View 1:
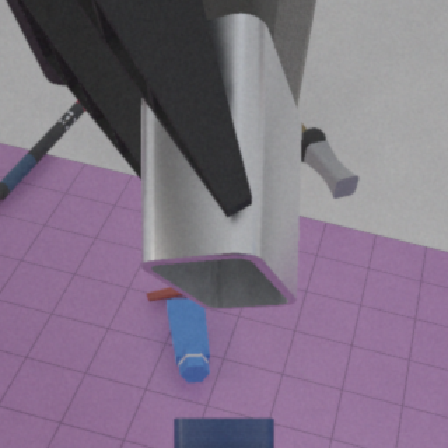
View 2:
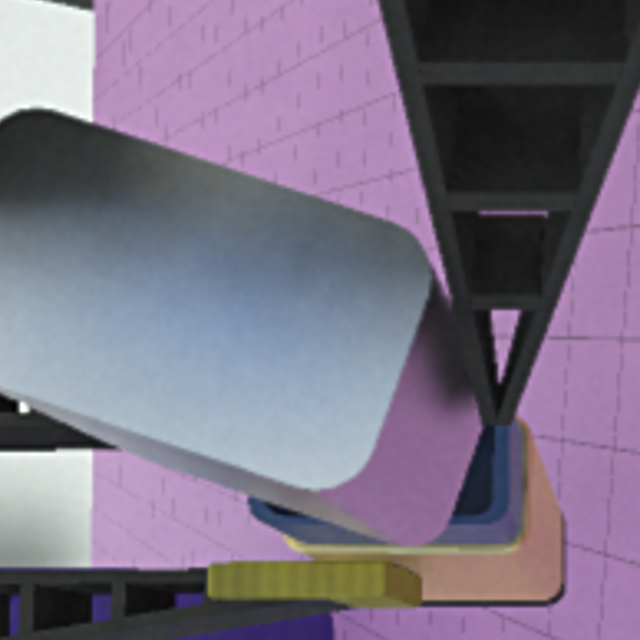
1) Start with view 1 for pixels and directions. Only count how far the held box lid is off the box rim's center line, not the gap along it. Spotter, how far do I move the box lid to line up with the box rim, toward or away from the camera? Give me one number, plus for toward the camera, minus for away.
-2.2 mm
